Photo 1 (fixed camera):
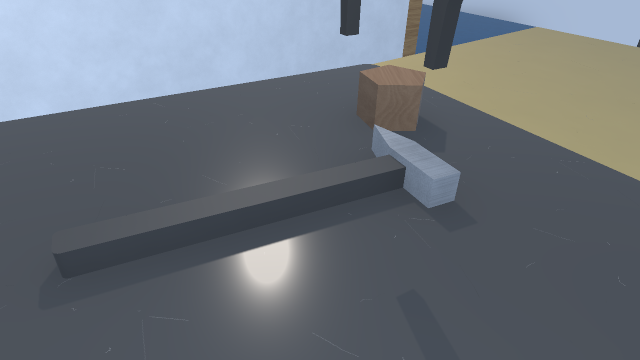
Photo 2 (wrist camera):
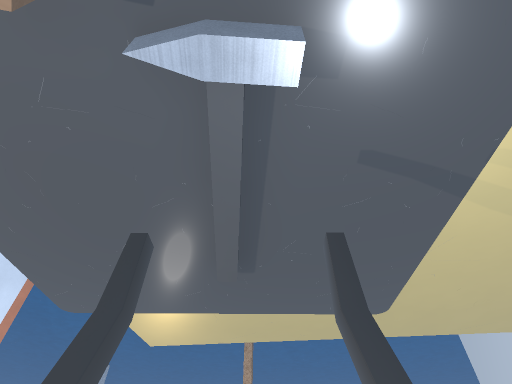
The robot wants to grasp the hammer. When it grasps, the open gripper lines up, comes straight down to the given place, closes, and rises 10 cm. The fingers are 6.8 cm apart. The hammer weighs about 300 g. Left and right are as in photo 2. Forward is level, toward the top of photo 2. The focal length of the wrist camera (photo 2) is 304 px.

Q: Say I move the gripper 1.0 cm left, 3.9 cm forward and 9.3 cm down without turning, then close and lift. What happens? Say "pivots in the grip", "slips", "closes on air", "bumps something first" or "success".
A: bumps something first
